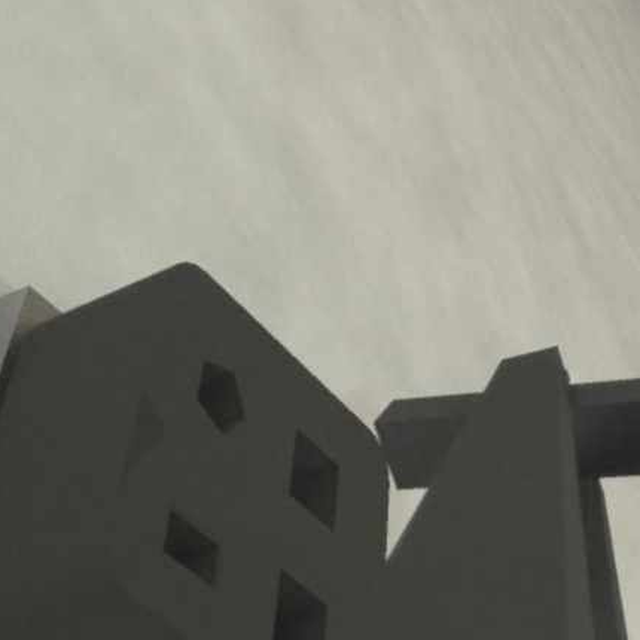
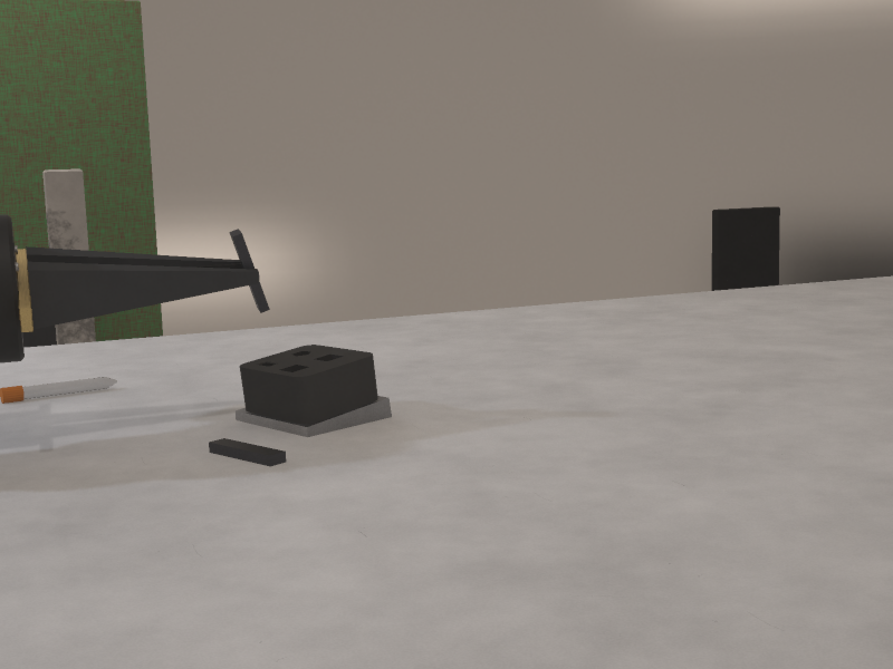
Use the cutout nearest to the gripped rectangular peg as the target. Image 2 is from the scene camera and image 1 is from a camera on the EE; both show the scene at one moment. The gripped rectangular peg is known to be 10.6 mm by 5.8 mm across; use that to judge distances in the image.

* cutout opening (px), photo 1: (195, 547)
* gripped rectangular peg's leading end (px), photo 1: (394, 444)
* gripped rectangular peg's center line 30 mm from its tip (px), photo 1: (591, 430)
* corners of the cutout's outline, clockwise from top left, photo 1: (174, 507), (222, 545), (216, 586), (166, 549)
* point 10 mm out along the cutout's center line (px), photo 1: (254, 524)
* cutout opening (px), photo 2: (267, 363)
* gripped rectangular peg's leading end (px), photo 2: (263, 308)
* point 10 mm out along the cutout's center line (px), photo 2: (265, 347)
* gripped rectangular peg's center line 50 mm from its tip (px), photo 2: (235, 232)
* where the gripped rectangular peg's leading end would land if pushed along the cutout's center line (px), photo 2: (270, 362)
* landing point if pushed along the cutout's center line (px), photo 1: (194, 522)
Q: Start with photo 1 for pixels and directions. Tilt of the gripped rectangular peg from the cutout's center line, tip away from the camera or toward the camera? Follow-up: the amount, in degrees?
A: away, 8.1°
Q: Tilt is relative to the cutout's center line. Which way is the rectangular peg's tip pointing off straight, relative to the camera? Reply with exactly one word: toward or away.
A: away
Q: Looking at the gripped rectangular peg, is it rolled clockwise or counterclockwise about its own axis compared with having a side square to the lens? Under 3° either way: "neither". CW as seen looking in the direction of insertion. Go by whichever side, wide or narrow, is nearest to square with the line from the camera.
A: counterclockwise
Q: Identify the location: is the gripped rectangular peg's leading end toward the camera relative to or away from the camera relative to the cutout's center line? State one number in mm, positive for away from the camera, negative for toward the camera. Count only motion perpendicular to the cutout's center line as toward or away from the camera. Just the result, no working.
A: 1
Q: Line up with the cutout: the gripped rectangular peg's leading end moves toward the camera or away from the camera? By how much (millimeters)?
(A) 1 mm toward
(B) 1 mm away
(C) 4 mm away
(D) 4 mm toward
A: A
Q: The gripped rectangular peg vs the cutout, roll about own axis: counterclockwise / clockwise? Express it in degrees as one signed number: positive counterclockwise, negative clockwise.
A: -26.5
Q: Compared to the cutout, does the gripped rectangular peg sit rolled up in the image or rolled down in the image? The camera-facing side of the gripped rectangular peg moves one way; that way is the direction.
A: up
